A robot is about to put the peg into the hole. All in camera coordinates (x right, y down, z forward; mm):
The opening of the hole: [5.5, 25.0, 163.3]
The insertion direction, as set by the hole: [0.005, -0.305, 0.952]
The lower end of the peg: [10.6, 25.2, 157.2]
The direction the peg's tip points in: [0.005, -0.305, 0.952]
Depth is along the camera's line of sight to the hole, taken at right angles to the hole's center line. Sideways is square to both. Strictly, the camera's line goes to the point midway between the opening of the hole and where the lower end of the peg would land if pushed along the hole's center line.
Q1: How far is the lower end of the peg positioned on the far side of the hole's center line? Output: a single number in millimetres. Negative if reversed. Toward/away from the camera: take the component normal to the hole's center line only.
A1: -1

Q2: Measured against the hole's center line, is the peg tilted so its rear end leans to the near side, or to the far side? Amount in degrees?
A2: 0°

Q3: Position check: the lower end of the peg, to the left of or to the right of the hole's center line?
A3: Right
